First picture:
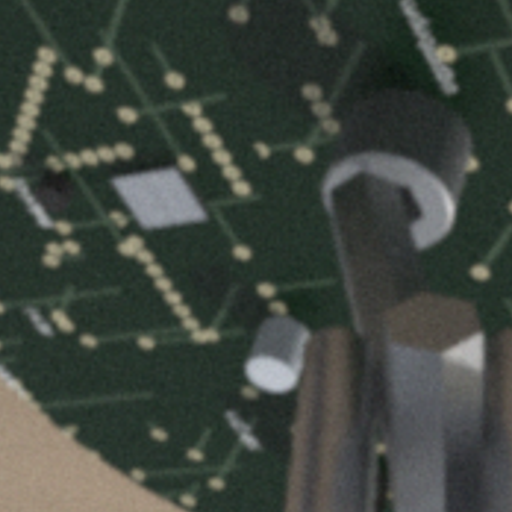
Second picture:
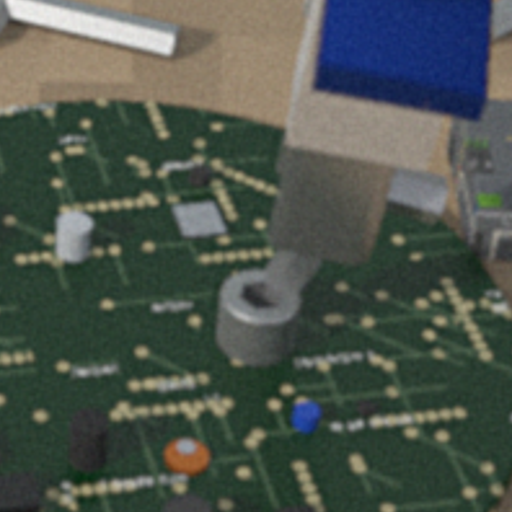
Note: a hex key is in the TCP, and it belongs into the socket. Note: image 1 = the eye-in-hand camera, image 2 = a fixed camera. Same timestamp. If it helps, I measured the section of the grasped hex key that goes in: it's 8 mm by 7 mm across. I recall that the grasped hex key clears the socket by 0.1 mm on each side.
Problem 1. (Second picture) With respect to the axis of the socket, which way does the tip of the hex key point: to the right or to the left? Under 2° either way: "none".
left

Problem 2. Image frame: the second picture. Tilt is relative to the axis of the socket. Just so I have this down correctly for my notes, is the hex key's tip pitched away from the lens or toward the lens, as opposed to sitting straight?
Away

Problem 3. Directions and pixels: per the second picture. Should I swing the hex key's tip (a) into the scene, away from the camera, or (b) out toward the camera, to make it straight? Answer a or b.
b

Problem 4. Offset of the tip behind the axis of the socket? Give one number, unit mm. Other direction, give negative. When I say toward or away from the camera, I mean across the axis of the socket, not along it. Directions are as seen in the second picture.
1.5

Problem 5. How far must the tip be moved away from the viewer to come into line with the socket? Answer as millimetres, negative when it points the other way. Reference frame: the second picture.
-1.5

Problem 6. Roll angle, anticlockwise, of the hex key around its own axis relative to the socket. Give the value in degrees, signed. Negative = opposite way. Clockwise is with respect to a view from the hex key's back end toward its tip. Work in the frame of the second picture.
-21

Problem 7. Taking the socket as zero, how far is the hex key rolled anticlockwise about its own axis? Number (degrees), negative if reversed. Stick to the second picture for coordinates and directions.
-21
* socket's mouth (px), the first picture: [386, 205]
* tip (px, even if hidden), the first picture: [363, 200]
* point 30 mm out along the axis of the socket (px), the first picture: [313, 429]
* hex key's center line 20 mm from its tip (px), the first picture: [394, 314]
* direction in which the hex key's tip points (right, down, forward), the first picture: [-0.17, -0.53, 0.83]
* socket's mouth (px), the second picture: [261, 295]
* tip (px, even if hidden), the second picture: [284, 278]
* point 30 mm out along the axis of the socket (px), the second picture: [277, 164]
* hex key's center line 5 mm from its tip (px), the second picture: [292, 267]
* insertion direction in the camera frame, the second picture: [0.01, 0.82, 0.57]
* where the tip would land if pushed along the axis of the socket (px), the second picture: [283, 292]
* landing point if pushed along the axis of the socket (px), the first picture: [370, 177]

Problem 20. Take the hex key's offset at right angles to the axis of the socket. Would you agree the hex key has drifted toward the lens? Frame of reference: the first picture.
Yes
